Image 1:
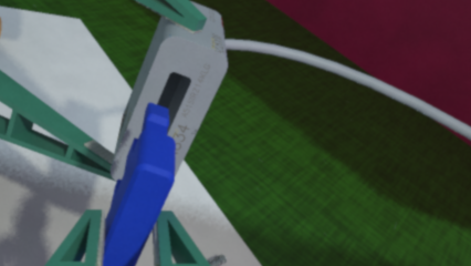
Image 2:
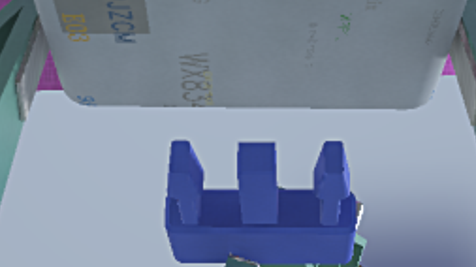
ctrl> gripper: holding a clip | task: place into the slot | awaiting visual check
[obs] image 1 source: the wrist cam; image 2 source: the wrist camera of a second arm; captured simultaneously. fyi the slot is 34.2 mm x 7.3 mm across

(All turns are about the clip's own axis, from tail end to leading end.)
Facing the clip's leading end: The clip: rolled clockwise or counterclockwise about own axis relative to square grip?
Counterclockwise
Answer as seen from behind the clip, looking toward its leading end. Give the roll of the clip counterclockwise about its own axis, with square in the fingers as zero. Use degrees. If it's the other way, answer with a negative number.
-19
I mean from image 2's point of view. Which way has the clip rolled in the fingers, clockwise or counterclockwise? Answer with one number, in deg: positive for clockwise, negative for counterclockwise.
-19
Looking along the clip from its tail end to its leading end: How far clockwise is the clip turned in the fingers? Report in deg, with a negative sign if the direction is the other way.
19
